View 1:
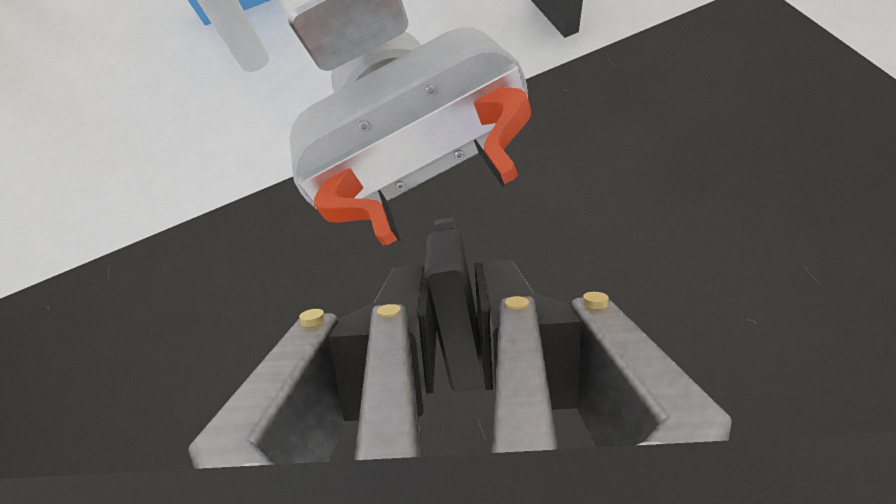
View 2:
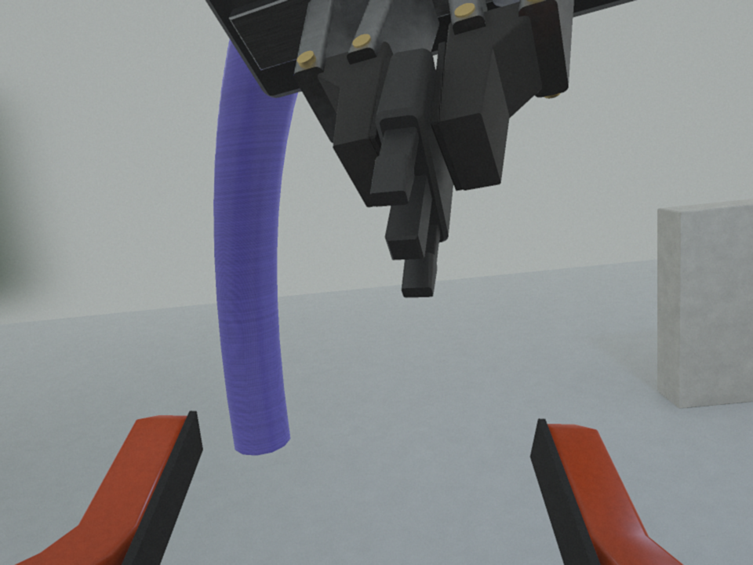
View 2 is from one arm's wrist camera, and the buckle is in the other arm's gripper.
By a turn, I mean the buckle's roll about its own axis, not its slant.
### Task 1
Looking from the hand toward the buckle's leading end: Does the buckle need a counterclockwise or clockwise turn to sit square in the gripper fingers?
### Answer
clockwise
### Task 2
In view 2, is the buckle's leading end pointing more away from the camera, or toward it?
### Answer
toward
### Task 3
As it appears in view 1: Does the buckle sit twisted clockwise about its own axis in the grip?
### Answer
no
